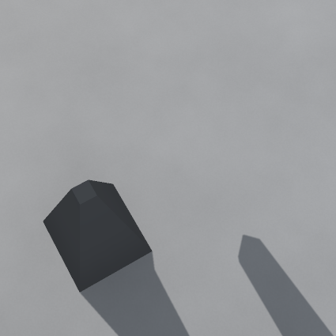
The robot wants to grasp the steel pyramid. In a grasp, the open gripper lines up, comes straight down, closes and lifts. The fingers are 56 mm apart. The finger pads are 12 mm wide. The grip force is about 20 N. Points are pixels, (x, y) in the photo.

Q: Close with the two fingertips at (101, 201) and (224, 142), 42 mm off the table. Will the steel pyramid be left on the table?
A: Yes.
